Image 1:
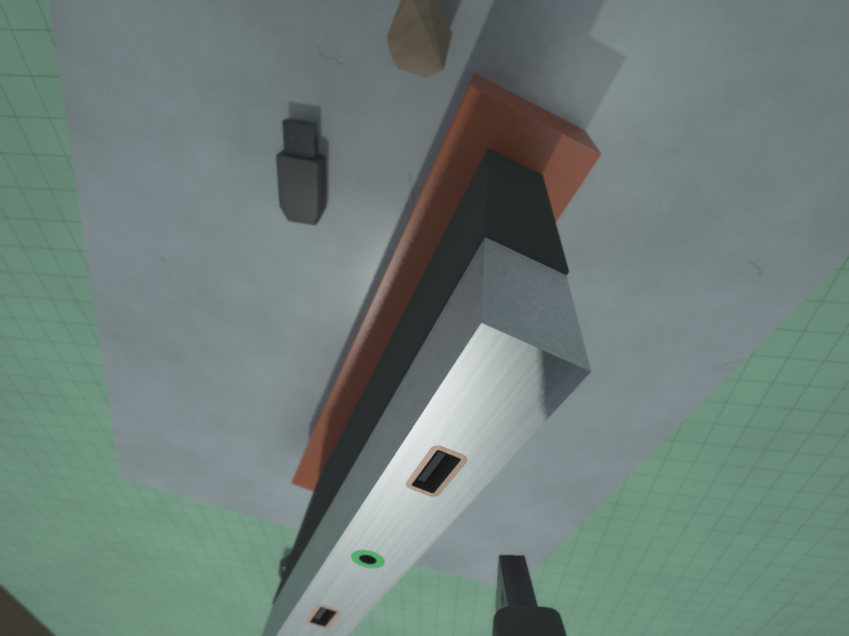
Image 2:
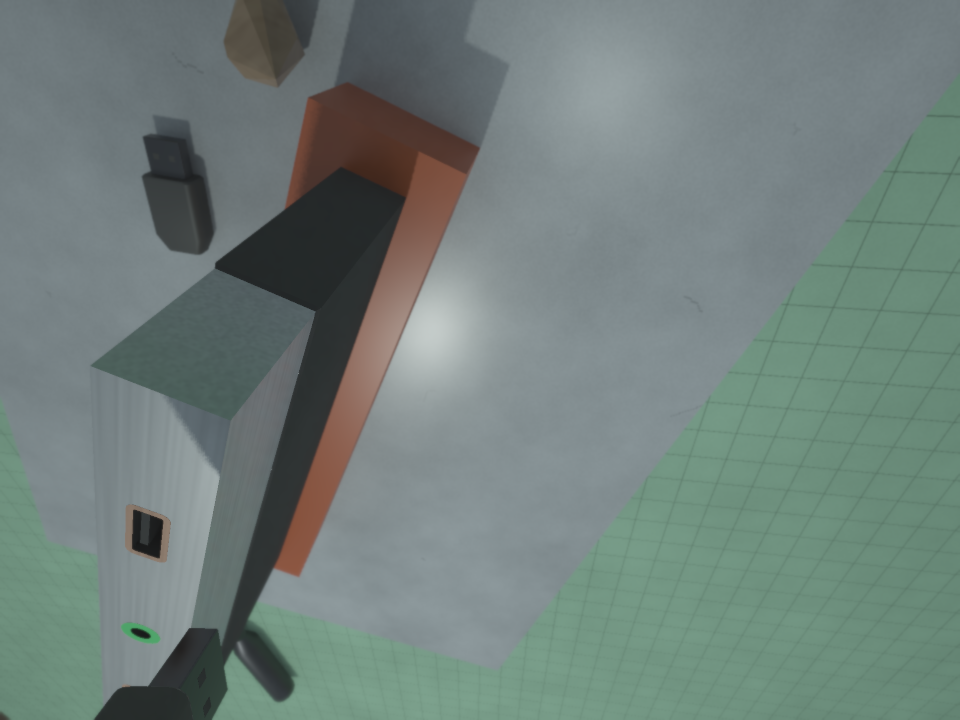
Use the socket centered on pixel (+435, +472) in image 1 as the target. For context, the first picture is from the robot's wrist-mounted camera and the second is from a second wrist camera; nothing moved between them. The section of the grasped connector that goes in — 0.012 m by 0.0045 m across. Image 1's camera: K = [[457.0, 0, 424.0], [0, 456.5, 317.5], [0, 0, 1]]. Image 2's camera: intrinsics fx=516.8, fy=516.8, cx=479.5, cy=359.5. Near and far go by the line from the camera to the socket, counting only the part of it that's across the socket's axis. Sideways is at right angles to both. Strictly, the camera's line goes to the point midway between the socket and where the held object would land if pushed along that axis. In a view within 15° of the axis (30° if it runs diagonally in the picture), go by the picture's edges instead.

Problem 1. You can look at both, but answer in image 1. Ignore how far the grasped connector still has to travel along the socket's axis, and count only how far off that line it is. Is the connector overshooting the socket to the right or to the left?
right
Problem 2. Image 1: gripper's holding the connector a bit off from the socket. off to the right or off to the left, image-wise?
to the right
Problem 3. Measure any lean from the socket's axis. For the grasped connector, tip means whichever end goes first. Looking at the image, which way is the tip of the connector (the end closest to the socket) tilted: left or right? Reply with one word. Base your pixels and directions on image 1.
left
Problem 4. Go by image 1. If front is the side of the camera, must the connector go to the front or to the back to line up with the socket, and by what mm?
To the front, 11.8 mm.
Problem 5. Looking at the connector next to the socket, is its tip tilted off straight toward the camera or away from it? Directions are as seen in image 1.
Its tip is tilted off away from the camera.
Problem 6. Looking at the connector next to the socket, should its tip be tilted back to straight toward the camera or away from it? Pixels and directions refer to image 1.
Its tip should be tilted back toward the camera.
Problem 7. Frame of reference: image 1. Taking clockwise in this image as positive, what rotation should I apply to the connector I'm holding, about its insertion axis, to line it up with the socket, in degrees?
+24°
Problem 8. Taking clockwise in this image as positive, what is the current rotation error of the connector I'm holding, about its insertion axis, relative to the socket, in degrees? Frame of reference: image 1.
-24°
